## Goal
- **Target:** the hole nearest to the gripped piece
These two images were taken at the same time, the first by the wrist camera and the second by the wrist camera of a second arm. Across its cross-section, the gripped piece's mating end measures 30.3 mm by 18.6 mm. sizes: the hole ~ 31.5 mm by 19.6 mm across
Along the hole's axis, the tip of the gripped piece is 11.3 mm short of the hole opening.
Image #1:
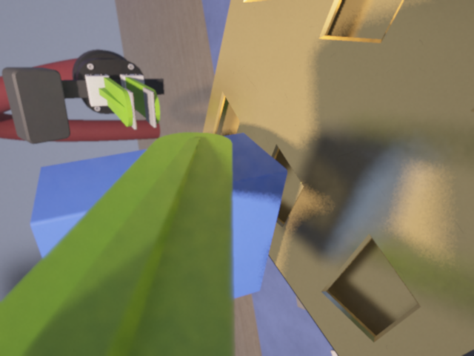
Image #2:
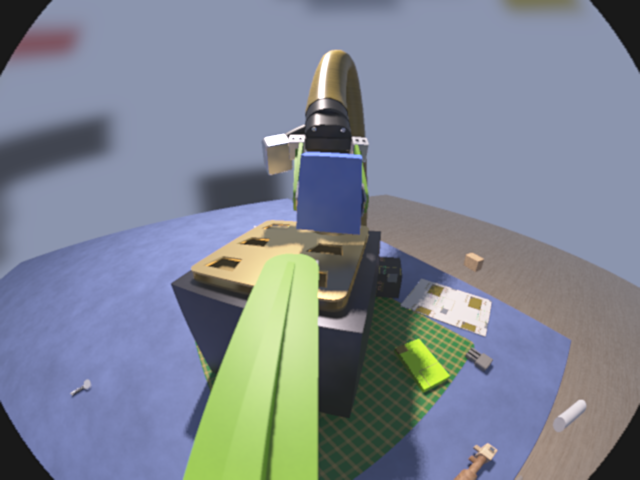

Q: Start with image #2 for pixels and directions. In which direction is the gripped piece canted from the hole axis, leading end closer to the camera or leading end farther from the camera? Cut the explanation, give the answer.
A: farther
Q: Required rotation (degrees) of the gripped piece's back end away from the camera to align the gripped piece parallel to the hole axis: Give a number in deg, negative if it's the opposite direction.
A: +6.1
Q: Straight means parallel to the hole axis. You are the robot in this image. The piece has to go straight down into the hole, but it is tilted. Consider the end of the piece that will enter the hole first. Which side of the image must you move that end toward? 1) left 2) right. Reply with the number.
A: 2
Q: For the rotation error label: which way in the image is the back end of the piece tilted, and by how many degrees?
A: Right, 3.6°
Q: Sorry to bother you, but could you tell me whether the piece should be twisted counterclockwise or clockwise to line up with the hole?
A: Clockwise
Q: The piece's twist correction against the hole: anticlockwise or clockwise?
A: The twist correction is clockwise.
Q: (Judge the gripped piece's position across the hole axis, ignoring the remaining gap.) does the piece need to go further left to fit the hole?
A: yes
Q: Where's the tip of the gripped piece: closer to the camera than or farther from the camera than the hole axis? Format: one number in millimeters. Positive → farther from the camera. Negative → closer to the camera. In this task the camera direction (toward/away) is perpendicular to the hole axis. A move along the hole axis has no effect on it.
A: +9
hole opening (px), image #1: (277, 191)
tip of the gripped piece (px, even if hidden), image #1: (269, 210)
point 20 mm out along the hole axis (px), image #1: (238, 199)
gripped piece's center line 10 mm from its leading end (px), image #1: (246, 215)
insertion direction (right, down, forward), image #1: [0.84, -0.13, 0.52]
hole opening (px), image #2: (326, 248)
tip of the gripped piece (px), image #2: (328, 233)
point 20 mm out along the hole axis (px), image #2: (326, 227)
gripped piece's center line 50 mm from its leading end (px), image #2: (331, 178)
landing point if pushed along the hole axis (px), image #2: (329, 244)
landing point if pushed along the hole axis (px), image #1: (290, 204)
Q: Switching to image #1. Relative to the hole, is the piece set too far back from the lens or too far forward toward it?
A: Too far forward toward the lens, 6 mm.
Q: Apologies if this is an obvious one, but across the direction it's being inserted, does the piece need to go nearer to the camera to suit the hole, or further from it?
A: further
